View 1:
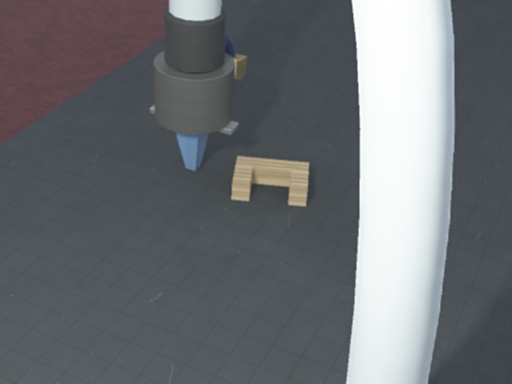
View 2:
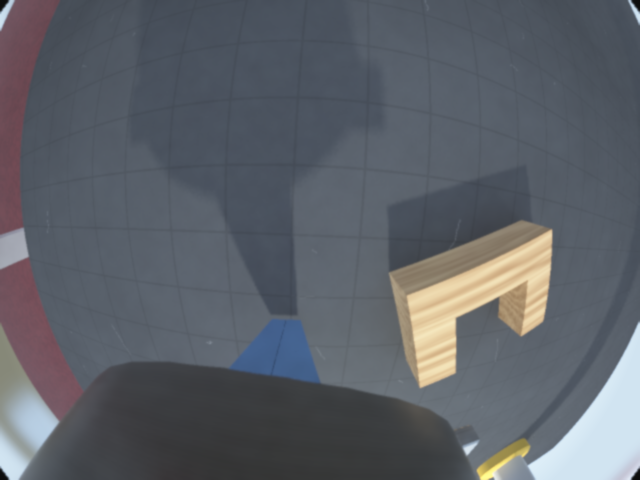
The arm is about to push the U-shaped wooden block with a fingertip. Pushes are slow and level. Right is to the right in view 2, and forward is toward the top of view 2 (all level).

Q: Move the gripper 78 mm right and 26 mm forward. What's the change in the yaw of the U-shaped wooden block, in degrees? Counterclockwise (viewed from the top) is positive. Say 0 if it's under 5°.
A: -23
